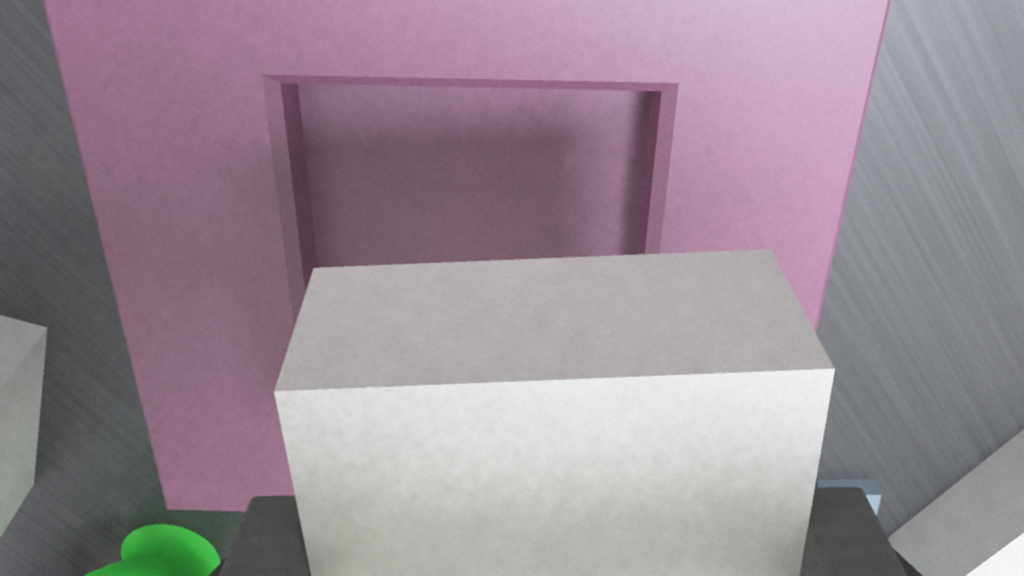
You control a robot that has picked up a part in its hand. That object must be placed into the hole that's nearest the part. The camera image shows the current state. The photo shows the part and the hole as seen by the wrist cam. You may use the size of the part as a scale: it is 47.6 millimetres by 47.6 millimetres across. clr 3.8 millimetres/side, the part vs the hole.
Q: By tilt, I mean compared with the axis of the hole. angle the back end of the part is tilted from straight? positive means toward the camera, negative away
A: +1.6°

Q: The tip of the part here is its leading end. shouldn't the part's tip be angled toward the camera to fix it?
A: yes

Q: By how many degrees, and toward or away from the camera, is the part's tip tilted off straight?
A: 1.6 degrees, away from the camera.

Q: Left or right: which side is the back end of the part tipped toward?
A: Right

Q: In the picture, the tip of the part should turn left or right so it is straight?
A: right

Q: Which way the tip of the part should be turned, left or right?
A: It should be turned to the right.

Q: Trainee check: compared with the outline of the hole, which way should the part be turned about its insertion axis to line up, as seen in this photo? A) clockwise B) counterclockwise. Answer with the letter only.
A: A

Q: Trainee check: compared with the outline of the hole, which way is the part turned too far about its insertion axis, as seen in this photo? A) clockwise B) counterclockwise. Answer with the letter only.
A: B

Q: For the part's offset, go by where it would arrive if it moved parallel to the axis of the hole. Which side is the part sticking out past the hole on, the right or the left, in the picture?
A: right

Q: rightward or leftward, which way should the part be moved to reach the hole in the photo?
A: leftward

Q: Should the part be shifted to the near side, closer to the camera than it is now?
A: No

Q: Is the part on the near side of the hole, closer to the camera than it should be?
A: Yes

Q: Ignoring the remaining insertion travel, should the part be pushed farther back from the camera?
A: Yes.
